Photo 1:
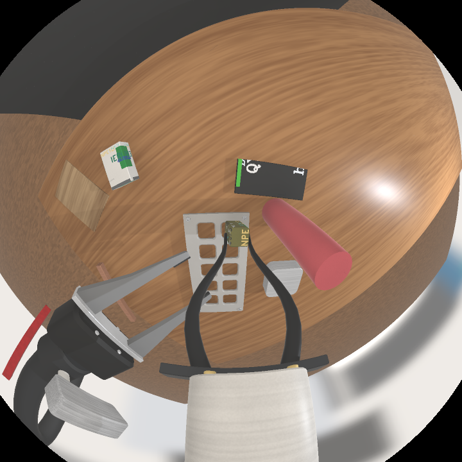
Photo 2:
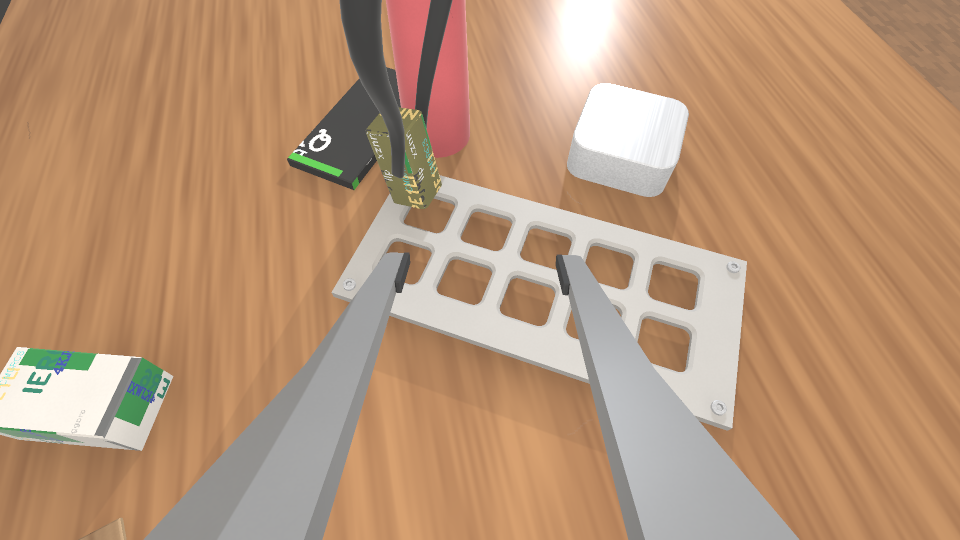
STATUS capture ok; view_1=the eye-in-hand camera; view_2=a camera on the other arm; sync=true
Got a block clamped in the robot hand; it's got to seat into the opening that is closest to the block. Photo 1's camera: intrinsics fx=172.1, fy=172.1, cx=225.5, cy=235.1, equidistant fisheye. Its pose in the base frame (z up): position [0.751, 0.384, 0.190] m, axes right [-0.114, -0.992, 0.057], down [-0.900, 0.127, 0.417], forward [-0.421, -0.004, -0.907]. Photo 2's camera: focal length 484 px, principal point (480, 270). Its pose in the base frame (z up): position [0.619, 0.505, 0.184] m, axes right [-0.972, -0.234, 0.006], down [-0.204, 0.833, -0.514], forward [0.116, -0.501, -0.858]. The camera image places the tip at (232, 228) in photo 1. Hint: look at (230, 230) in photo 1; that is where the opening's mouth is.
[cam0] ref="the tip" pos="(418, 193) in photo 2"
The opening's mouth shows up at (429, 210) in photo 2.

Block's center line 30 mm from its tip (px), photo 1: (237, 235)
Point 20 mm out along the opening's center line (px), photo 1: (231, 238)
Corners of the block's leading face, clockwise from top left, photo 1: (225, 221), (240, 221), (239, 235), (225, 235)
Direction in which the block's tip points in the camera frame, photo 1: [-0.11, -0.24, 0.96]
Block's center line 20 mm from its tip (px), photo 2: (406, 158)
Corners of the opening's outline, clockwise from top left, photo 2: (417, 188), (457, 200), (441, 233), (399, 220)
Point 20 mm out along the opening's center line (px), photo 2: (425, 180)
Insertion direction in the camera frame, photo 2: [-0.01, 0.51, 0.86]
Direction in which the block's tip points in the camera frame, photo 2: [0.15, 0.61, 0.78]
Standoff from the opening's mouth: 7 mm
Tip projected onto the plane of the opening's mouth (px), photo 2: (419, 203)
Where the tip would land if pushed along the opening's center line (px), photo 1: (232, 226)
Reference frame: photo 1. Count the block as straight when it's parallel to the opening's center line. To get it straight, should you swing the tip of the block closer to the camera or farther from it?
closer
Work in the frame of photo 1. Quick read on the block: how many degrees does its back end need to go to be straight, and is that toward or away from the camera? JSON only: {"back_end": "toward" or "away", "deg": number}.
{"back_end": "away", "deg": 10}
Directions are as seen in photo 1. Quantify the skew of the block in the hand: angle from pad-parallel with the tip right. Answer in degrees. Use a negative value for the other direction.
-7
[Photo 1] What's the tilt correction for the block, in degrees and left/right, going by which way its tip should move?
5° right
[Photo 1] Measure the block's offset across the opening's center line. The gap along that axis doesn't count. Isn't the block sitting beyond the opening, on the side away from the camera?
No
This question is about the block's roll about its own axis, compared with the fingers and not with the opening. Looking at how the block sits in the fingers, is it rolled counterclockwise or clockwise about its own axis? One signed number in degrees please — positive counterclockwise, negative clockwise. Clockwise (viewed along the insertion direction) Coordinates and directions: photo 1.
-2
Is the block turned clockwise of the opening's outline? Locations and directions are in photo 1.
Yes.
